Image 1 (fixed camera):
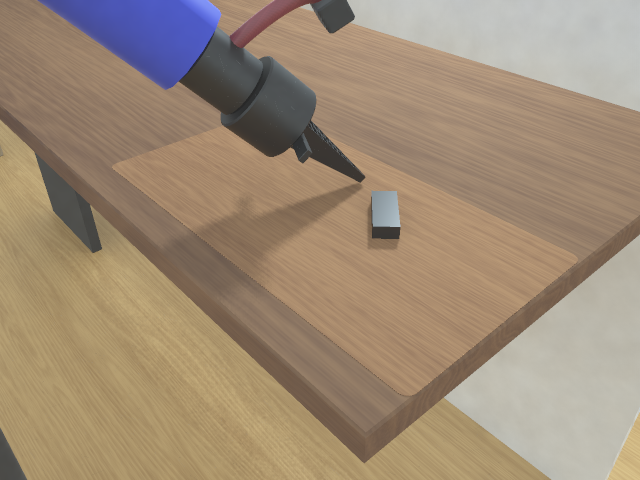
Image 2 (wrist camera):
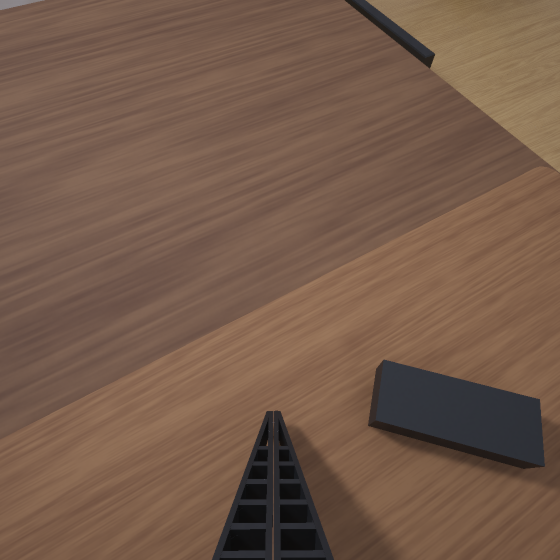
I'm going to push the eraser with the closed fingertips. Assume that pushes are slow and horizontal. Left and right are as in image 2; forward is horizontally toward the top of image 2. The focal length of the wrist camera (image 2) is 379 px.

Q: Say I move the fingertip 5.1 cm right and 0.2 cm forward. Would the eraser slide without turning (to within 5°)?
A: Yes.

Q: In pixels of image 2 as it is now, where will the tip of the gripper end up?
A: (406, 415)

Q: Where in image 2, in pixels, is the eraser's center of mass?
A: (452, 412)
